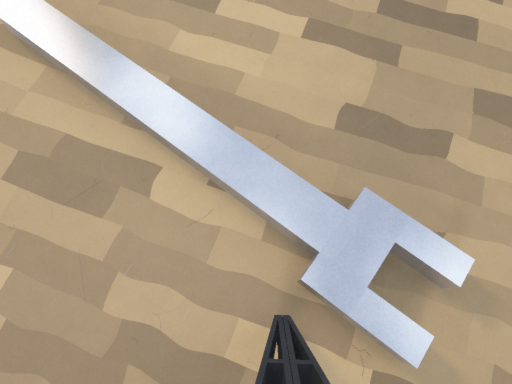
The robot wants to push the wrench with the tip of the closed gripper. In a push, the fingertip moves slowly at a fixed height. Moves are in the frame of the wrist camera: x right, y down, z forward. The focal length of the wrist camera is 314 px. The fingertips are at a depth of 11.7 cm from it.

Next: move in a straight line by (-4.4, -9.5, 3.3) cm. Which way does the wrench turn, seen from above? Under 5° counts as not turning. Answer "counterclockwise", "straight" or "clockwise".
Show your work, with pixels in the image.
The push goes from (281, 324) to (183, 96).
In the image, it goes mostly up.
The center of mass is at (208, 146).
The push's line passes through the center of mass.
Pushing up, through the center of mass, slides it with almost no turn.
Answer: straight

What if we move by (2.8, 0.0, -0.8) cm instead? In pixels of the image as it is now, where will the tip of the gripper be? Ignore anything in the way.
(362, 334)

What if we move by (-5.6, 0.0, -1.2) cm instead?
(117, 340)
